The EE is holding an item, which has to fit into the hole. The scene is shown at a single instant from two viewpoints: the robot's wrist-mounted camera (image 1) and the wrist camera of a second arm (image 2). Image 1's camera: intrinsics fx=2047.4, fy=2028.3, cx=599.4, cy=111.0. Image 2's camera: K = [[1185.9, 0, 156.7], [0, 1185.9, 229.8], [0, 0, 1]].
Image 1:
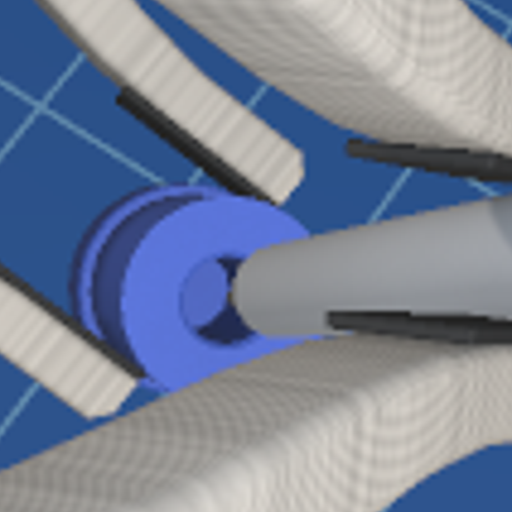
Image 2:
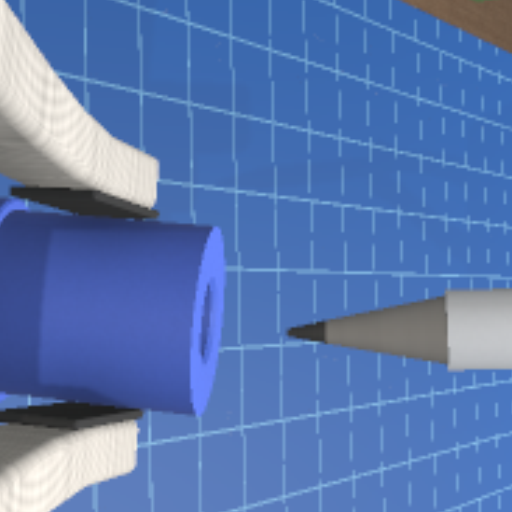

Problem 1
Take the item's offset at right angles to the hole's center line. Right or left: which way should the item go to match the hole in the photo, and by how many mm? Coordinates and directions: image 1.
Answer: Right, 2.0 mm

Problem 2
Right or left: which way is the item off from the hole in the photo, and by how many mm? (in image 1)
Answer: Left, 2.0 mm

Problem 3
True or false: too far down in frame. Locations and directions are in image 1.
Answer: False

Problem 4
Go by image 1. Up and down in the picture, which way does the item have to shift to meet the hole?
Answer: Down

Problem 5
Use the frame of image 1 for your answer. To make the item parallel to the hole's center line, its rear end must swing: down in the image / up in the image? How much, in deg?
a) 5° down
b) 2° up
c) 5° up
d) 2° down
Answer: a
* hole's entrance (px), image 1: (228, 300)
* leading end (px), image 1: (229, 298)
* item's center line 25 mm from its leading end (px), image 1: (294, 288)
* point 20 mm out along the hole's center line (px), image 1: (263, 310)
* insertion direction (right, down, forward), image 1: [-0.36, 0.03, 0.93]
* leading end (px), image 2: (287, 332)
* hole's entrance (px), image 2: (208, 320)
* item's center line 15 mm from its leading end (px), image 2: (406, 330)
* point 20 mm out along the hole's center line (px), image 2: (361, 336)
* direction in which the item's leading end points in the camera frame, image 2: [-0.98, 0.03, 0.20]
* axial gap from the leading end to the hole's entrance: 10.7 mm
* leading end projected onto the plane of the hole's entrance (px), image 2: (205, 324)
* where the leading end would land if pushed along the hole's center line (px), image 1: (212, 293)
